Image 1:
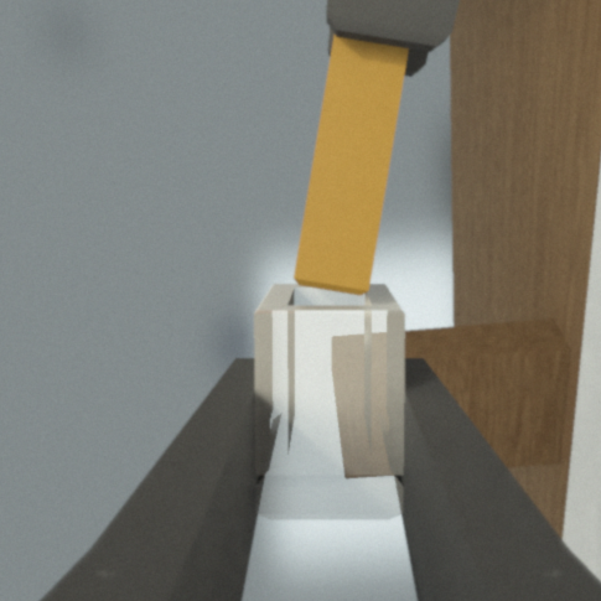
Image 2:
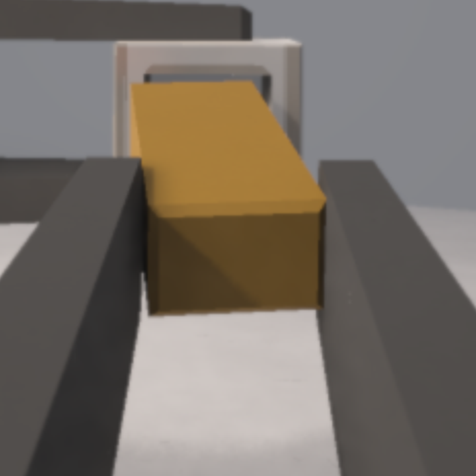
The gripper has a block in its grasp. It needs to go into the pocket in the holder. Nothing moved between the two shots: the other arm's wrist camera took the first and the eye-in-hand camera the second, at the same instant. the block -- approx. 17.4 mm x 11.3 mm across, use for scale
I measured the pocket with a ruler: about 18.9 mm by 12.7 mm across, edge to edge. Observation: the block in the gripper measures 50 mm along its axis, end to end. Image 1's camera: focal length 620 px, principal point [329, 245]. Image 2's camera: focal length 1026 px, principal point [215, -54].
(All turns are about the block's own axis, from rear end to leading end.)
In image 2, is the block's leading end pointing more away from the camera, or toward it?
away
